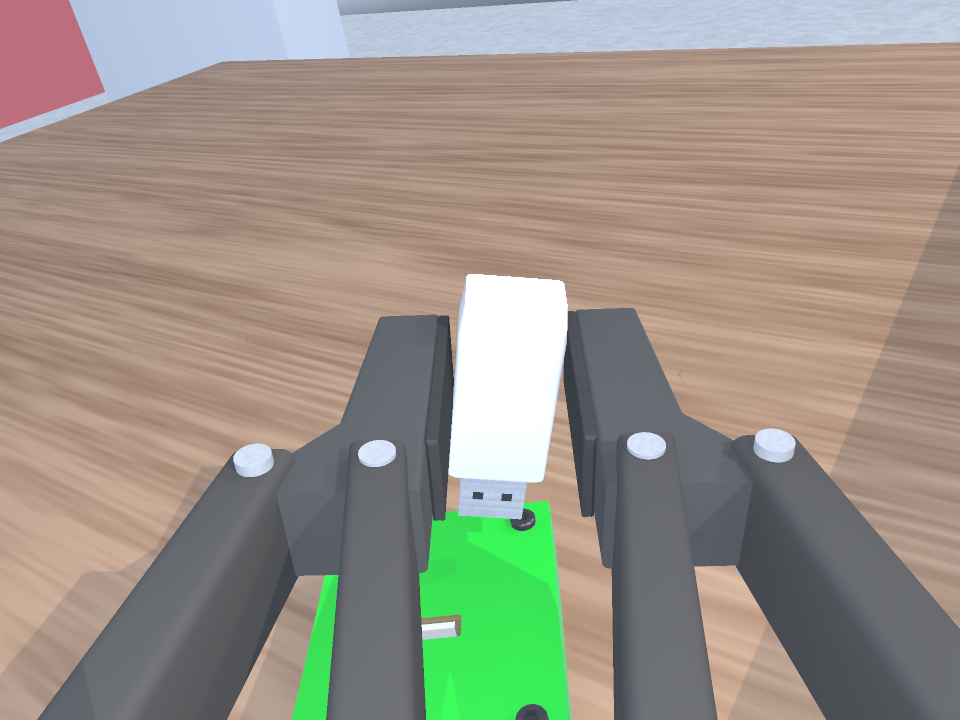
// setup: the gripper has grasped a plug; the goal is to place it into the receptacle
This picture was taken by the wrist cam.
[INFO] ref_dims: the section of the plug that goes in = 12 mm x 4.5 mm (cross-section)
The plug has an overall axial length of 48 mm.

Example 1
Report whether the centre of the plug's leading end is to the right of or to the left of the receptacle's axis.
Right

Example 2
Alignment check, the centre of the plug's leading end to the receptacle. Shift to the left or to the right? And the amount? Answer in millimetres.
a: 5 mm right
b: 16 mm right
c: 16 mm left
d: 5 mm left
c

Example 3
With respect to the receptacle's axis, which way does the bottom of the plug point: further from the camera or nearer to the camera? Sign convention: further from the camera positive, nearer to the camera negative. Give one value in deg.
6

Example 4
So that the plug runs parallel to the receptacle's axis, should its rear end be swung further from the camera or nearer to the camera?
Further

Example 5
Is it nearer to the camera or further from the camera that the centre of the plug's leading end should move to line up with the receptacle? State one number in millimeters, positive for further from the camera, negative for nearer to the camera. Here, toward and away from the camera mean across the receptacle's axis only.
-15

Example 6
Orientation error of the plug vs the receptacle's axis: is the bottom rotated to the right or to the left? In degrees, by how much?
13 deg left

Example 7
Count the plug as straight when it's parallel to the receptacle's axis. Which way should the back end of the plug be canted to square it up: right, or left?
It should be canted left.

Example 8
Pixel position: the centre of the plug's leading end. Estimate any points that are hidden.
(489, 509)

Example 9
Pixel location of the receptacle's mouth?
(427, 628)

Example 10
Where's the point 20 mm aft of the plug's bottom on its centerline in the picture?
(499, 428)

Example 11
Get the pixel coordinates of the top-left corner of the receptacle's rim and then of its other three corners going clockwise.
(394, 620), (461, 614), (460, 636), (392, 642)

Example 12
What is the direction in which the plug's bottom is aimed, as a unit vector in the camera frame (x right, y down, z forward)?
[-0.08, 0.81, 0.58]

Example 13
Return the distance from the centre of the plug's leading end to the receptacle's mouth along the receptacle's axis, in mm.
10

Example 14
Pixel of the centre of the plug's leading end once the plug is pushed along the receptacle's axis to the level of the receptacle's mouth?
(497, 547)

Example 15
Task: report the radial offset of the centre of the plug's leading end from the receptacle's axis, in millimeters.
22
